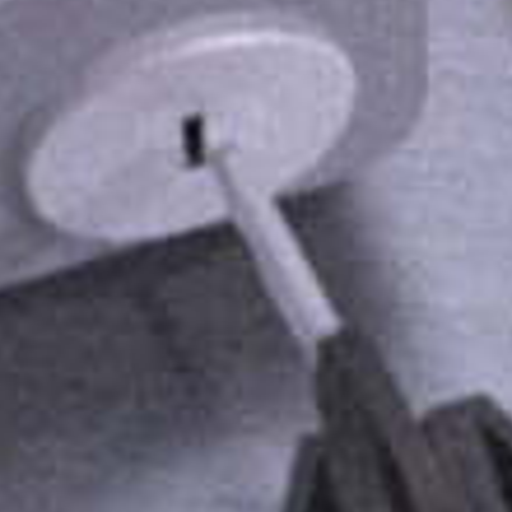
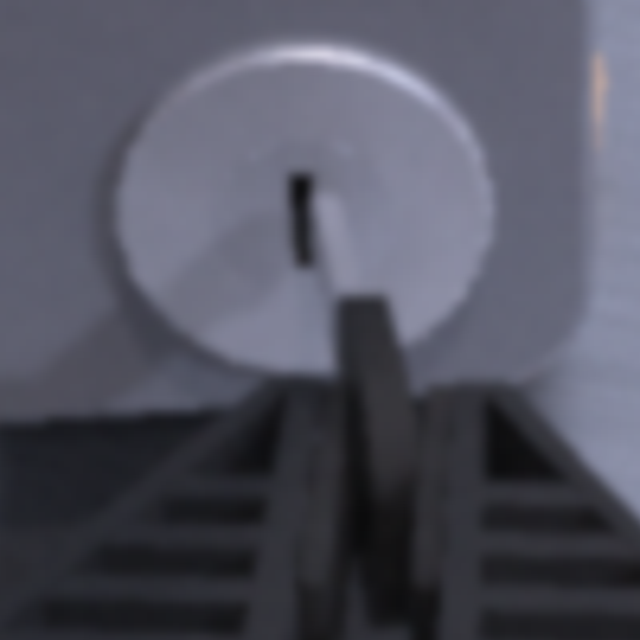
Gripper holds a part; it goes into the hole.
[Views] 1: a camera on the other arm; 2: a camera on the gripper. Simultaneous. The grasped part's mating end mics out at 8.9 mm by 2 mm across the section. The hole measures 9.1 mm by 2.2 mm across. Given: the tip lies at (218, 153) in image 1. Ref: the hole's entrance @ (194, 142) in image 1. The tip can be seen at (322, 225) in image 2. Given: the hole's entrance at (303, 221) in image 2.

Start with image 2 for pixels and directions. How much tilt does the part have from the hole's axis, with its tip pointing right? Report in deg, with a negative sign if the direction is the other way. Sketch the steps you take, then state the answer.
Tip at (322, 225)
30 mm back along its center line: (372, 443)
If it were straight, that would be at (319, 450)
The difference has a component of 53.4 px right
At about 14.73 px/mm, that's 53.4 / 14.73 = 3.6 mm
Its tail end leans asin(3.6 / 30) = 7° that way, so its tip points left
=> -7

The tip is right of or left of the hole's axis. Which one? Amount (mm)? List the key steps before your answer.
Tip at (322, 225), hole at (303, 221)
Gap along the axis ≈ 2.2 mm
Pushed straight in, it lands at (322, 211)
Its miss has a component of 18.8 px right
Scale that way ≈ 12.35 px/mm
Offset = 18.8 / 12.35 = 1.5 mm
=> 1.5 mm right

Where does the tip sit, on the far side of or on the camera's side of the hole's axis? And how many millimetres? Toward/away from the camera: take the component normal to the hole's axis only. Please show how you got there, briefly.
Image 2: tip at (322, 225), hole at (303, 221)
Image 1: tip at (218, 153), hole at (194, 142)
Let g be the gap along the axis, d the offset away from image 2's camera, and s the offset to the right in image 2
s ≈ 1.5 mm
In image 2 it looks 0.3 mm out along the axis: 0.51 g + 0.86 d - 0.01 s = 0.3
In image 1 it looks 1.6 mm out along the axis: 0.87 g + 0.48 d + 0.11 s = 1.6
Solving: g = 2.2 mm, d = -0.9 mm
=> 0.9 mm to the camera's side
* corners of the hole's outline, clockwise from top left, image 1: (179, 119), (203, 111), (208, 164), (185, 171)
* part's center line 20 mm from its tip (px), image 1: (319, 340)
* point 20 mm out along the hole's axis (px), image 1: (266, 338)
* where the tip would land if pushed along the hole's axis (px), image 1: (210, 131)

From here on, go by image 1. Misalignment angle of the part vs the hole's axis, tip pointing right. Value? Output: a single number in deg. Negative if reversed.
-7
